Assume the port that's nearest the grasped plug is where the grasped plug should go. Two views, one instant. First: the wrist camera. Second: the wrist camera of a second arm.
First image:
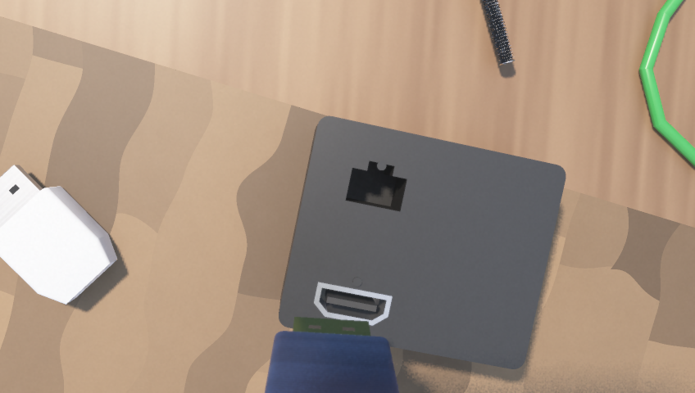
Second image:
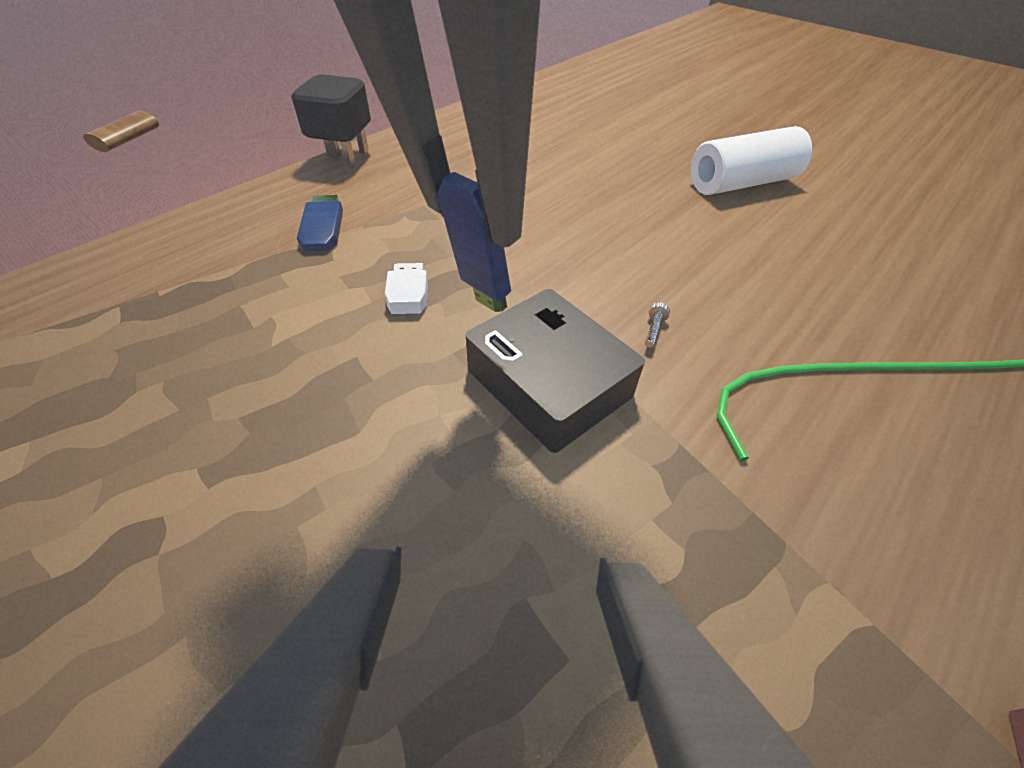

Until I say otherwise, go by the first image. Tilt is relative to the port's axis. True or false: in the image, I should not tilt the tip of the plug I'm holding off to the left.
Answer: False
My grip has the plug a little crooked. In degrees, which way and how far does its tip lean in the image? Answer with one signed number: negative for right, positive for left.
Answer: -3°
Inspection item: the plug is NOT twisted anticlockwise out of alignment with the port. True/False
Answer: False
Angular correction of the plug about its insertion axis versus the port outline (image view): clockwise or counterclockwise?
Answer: clockwise
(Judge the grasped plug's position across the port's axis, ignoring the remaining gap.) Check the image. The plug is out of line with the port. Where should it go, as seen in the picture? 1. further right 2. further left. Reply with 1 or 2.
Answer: 1
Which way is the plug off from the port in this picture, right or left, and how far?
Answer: Left, 6 mm
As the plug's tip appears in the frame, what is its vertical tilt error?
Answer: Tip tilted up
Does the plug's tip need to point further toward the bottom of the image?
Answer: Yes
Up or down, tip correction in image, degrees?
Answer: Down 10°
